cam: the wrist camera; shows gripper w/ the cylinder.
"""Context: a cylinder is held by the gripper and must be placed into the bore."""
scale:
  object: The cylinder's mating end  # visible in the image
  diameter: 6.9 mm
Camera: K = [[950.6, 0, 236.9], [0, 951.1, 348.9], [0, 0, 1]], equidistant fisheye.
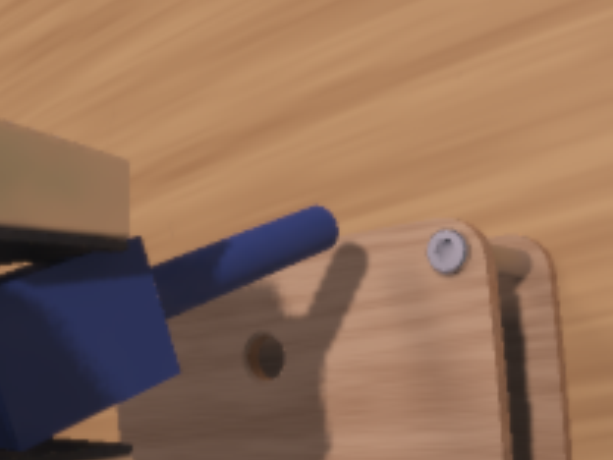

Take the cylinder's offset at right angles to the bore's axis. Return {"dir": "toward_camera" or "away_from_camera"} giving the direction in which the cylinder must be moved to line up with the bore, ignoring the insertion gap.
{"dir": "away_from_camera"}
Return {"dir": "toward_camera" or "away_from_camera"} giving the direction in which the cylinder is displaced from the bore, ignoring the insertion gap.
{"dir": "toward_camera"}
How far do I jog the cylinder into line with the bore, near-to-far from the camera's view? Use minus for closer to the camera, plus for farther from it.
+20 mm
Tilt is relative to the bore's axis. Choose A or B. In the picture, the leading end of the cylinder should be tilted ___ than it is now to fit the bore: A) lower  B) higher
A
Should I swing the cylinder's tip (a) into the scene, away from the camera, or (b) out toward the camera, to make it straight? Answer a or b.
a
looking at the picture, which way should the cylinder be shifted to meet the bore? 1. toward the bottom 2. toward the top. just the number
1
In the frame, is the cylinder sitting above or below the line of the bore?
Above
